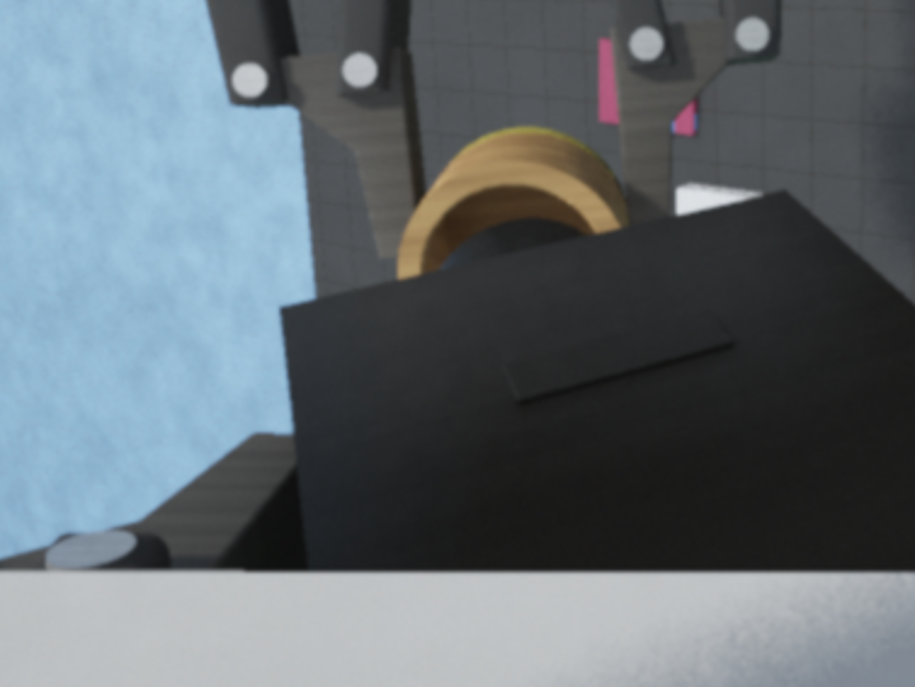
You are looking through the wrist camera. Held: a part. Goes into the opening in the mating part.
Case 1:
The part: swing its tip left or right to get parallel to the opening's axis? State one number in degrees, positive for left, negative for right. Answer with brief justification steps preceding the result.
Tip at x=521, y=302
30 mm back along its center line: x=602, y=463
If it were straight, that would be at x=490, y=420
The difference has a component of 121.4 px right
At about 12.01 px/mm, that's 121.4 / 12.01 = 10.1 mm
Its rear end leans asin(10.1 / 30) = 20° that way, so its tip points left
Final answer: -20
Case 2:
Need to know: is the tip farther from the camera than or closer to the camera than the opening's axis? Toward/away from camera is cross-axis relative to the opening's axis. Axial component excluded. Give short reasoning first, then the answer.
Tip at x=521, y=302, opening at x=515, y=274
Gap along the axis ≈ 26.1 mm
Pushed straight in, it lands at x=538, y=237
Its miss has a component of 42.0 px closer to the camera
Scale that way ≈ 7.47 px/mm
Offset = 42.0 / 7.47 = 5.6 mm
Final answer: Closer
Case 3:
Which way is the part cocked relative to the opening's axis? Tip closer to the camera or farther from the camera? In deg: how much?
4° closer
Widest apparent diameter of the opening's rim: 183 px
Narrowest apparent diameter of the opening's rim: 173 px
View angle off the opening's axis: 18°
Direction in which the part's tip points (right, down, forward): [-0.37, -0.37, 0.85]
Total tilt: 20°
